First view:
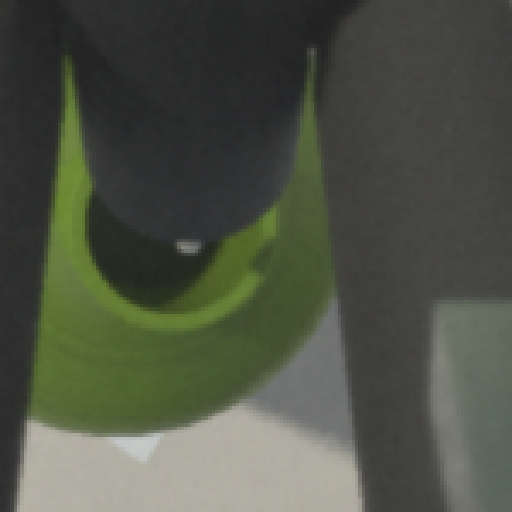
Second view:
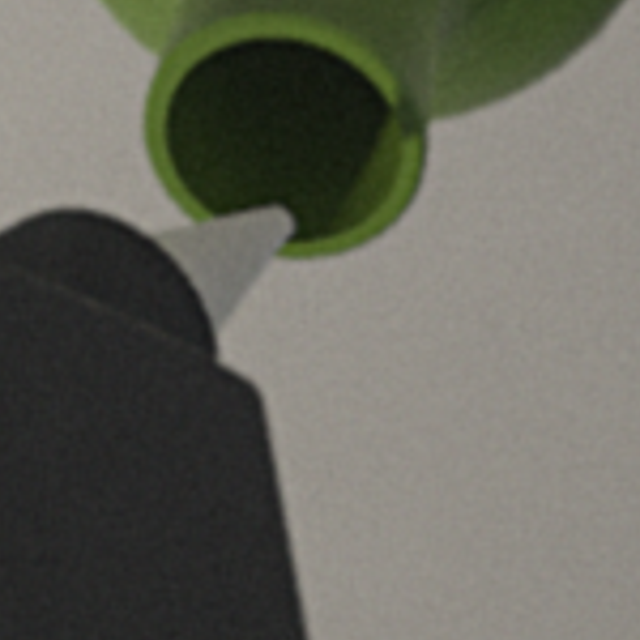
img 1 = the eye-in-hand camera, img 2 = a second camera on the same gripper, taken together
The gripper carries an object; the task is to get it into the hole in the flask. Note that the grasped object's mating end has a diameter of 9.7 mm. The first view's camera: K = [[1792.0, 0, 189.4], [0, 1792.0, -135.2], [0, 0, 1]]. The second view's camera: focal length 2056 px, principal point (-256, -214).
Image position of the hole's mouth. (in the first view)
(174, 222)
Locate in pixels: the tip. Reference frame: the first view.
(189, 240)
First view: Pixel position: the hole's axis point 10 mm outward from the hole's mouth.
(187, 230)
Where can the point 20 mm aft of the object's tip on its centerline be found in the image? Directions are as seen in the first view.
(189, 158)
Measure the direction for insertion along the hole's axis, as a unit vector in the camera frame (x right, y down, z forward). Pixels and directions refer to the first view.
[-0.11, 0.13, 0.98]
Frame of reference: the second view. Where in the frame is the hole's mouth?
(281, 141)
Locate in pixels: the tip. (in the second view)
(277, 222)
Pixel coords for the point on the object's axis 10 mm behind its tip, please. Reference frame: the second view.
(207, 268)
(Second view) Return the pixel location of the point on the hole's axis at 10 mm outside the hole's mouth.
(265, 218)
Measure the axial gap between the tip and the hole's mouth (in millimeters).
9.5
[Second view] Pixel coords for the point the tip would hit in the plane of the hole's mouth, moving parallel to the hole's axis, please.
(292, 149)
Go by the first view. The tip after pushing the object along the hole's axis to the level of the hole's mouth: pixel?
(177, 232)
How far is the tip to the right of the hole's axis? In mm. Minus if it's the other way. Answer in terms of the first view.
0.2
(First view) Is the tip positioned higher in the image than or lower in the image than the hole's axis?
lower
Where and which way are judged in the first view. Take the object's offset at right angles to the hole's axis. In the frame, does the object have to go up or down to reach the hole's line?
It has to go up in the frame.
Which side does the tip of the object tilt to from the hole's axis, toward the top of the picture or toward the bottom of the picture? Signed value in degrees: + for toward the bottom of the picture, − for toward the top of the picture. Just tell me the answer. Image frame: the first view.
20.7
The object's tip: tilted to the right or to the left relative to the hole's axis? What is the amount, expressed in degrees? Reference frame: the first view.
6.2 deg right
